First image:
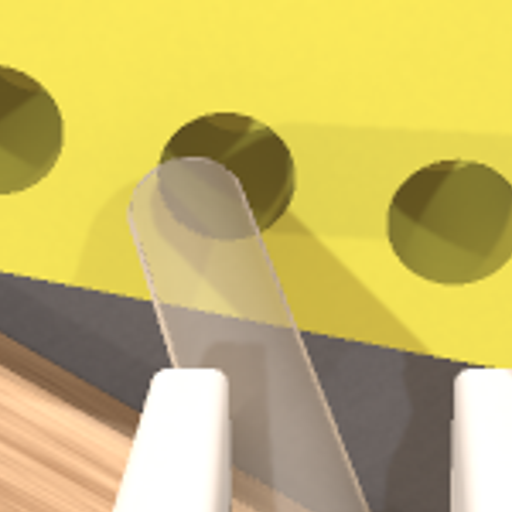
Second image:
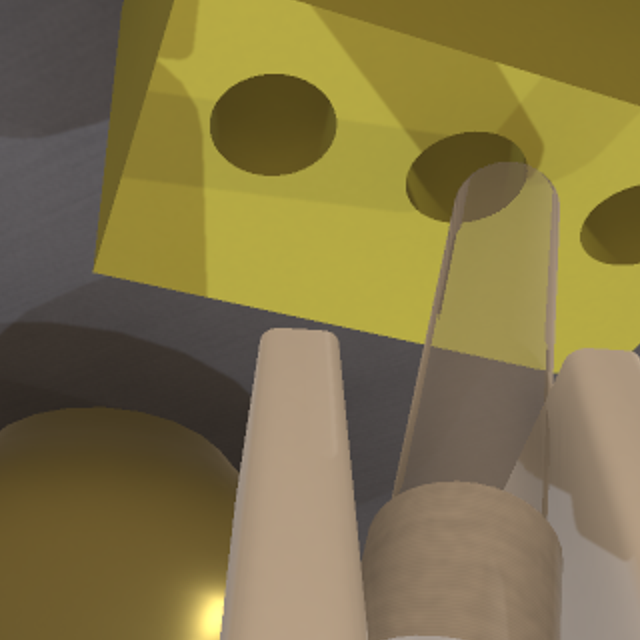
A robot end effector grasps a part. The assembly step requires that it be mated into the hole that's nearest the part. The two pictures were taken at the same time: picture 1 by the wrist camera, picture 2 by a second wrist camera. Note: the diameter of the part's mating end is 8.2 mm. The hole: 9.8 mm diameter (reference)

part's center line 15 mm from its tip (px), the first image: [233, 342]
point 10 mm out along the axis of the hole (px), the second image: [481, 271]
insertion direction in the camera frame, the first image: [0.00, -0.34, 0.94]

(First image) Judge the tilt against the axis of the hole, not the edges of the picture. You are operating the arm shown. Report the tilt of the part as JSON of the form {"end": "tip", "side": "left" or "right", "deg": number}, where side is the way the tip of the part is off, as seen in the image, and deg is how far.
{"end": "tip", "side": "left", "deg": 18.4}
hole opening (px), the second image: [466, 179]

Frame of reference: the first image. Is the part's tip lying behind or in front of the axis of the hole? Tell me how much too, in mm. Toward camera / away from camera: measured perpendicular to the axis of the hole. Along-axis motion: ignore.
behind, 0.9 mm

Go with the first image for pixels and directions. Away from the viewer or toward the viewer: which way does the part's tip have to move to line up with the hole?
toward
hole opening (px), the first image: [226, 177]
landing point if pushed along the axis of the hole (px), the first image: [186, 182]

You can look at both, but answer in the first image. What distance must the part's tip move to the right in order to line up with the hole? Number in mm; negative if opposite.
+2.7

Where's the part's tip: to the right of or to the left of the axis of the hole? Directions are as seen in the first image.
left

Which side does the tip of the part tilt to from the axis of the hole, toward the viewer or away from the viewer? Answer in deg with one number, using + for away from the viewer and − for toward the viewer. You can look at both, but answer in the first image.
-12.4
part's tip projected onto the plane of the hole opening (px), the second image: [501, 178]
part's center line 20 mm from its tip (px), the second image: [489, 343]
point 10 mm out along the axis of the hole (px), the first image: [218, 235]
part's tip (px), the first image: [183, 199]
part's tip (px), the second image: [506, 205]
